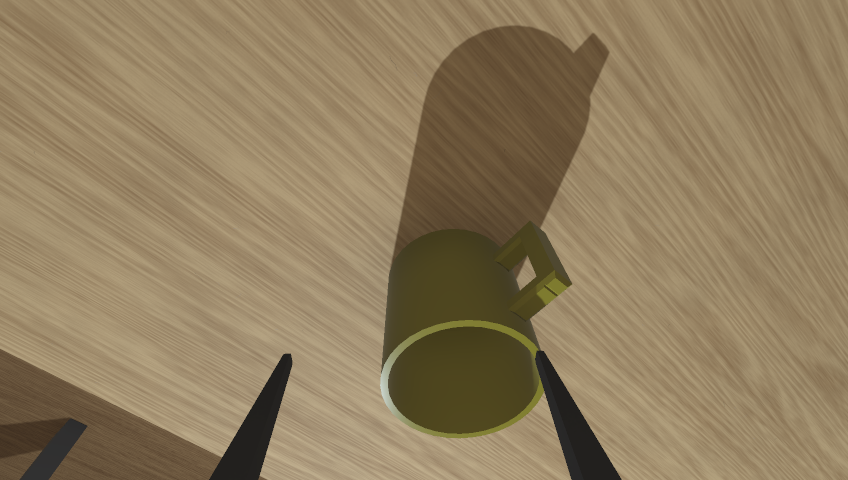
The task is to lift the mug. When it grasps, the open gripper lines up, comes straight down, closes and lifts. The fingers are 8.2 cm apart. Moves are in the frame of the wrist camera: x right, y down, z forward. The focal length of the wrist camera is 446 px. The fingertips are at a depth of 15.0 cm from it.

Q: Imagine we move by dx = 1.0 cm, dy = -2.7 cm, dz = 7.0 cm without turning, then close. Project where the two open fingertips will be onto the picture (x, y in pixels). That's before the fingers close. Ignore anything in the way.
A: (354, 264) and (520, 263)

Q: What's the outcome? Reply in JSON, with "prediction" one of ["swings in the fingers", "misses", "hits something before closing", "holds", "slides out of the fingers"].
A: {"prediction": "hits something before closing"}

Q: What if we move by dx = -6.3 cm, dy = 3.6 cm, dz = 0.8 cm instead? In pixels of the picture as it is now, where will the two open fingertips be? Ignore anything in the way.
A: (121, 454) and (354, 450)

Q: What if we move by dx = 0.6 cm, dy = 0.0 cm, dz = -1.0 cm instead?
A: (302, 366) and (563, 363)

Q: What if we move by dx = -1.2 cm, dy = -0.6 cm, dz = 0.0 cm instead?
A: (254, 341) and (499, 338)

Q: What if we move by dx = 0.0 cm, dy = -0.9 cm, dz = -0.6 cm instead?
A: (286, 335) and (540, 333)

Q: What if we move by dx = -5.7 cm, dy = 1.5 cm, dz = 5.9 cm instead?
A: (207, 356) and (383, 353)

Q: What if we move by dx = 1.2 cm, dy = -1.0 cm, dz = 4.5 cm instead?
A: (350, 307) and (537, 305)
